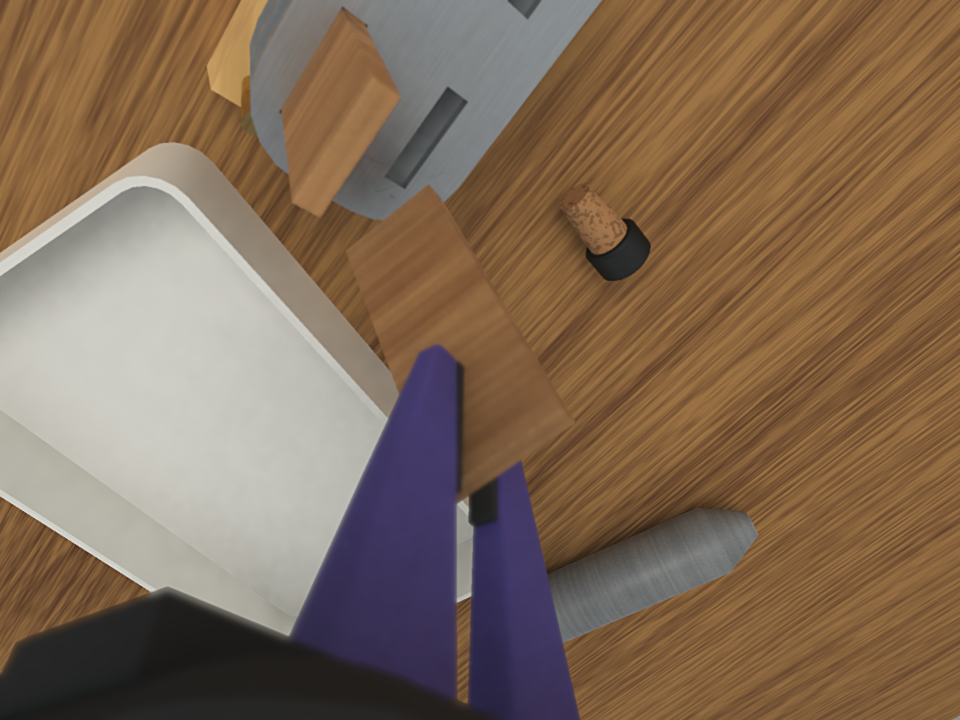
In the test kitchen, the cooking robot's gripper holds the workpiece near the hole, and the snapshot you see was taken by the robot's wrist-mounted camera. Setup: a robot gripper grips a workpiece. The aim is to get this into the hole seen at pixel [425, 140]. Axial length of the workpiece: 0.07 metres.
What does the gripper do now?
Swing the workpiece's back end 4° to the left and 6° toward the viewer, pivoting on its leading end. Roll it 17° anticlockwise, as seen from its back end. Move the workpiece 14.4 mm to the right and 10.2 mm toward the viewer. Then guide it straight in.
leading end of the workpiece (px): [393, 224]
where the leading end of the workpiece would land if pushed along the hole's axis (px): [385, 200]
